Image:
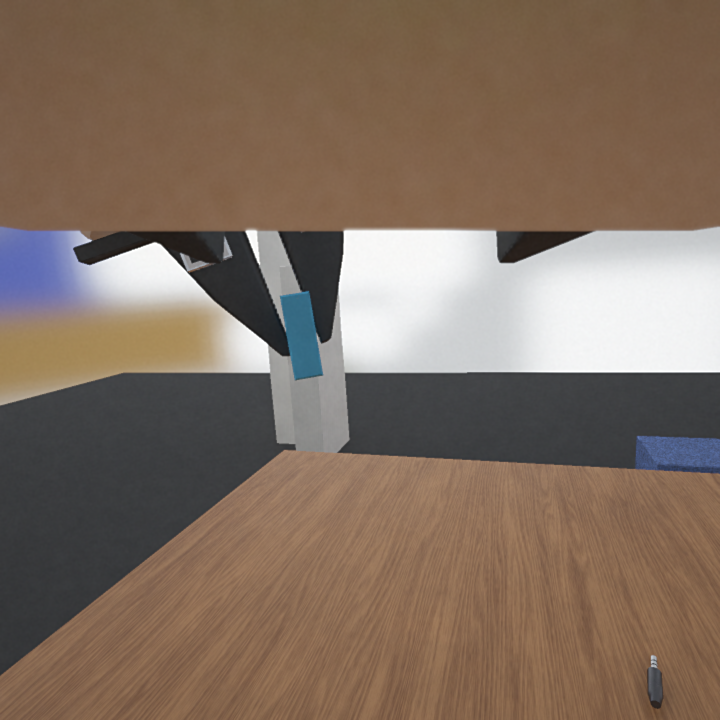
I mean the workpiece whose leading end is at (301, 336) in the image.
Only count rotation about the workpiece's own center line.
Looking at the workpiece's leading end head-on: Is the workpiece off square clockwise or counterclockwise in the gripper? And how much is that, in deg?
11 degrees clockwise
